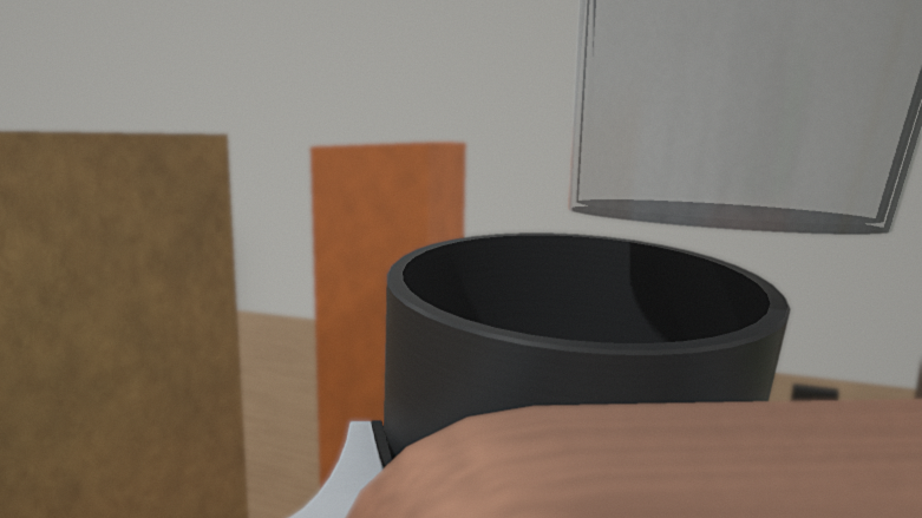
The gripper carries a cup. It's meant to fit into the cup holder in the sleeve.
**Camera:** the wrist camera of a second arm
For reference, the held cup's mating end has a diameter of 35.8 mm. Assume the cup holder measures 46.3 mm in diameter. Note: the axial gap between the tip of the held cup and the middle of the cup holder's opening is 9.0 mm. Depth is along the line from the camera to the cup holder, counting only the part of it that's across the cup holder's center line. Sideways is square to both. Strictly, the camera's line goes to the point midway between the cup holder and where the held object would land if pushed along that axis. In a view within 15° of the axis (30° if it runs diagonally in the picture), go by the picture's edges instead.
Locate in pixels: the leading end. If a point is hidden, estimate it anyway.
(716, 217)
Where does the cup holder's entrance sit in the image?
(573, 277)
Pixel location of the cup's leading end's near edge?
(728, 229)
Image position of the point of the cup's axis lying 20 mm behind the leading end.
(744, 49)
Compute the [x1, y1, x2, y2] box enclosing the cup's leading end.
[568, 205, 892, 234]
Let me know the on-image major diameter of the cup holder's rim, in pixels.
367 px
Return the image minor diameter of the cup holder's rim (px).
103 px
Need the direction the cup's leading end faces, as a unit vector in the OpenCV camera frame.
[-0.04, 0.97, 0.25]
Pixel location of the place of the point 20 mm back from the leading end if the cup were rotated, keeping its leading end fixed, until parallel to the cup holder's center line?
(748, 47)
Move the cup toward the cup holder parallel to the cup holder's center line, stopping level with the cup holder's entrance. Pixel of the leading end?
(703, 285)
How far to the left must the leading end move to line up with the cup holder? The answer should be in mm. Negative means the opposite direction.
15.9
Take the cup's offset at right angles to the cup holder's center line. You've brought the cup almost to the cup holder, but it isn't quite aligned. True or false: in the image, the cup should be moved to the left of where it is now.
True
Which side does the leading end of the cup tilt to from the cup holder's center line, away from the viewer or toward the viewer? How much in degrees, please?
Toward, 8°
